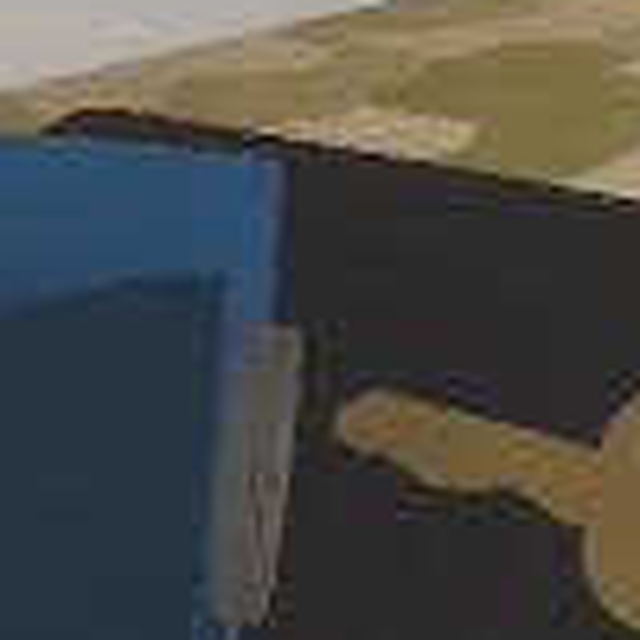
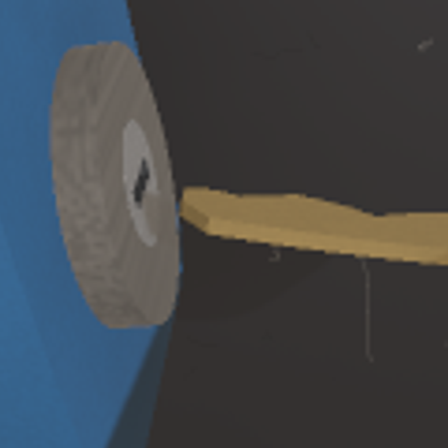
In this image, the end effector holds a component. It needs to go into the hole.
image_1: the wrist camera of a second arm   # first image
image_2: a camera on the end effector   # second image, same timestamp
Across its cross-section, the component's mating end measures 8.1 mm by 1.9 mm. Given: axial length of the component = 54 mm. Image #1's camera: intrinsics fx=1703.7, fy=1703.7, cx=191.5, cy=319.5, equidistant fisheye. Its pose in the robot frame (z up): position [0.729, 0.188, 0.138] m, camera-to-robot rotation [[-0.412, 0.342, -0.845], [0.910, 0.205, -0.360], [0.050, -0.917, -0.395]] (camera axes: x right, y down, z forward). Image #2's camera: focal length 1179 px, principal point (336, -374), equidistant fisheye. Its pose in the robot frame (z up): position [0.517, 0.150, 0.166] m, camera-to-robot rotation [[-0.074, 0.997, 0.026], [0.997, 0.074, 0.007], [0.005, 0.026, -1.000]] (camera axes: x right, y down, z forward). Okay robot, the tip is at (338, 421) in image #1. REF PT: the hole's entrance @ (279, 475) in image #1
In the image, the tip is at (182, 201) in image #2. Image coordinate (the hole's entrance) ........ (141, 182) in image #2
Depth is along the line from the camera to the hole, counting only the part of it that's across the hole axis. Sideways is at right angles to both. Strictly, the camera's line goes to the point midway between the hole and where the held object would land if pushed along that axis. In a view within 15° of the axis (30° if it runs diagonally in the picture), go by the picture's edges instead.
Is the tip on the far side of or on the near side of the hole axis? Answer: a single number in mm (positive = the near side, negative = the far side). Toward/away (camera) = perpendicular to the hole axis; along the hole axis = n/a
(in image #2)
6

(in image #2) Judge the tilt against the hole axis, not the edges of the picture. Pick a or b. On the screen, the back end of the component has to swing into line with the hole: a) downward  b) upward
b

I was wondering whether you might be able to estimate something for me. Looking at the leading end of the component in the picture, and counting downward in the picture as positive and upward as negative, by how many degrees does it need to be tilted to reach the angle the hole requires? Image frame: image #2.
+17°

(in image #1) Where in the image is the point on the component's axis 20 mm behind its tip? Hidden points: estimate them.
(519, 470)

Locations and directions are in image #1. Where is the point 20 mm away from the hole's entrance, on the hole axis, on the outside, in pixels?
(468, 497)

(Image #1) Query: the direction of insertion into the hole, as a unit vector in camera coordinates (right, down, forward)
[-0.99, -0.11, 0.13]

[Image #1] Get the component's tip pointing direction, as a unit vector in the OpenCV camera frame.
[-0.87, -0.22, 0.43]

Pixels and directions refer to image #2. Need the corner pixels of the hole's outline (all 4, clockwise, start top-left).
(144, 155), (149, 174), (137, 212), (132, 192)

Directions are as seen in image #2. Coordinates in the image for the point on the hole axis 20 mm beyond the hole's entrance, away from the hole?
(325, 157)

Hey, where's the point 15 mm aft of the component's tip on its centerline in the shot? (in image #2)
(330, 224)

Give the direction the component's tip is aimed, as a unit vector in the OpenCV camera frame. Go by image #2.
[-0.99, -0.15, 0.00]

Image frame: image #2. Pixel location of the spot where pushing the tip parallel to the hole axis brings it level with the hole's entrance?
(129, 207)

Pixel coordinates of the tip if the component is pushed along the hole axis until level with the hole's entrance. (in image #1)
(285, 415)
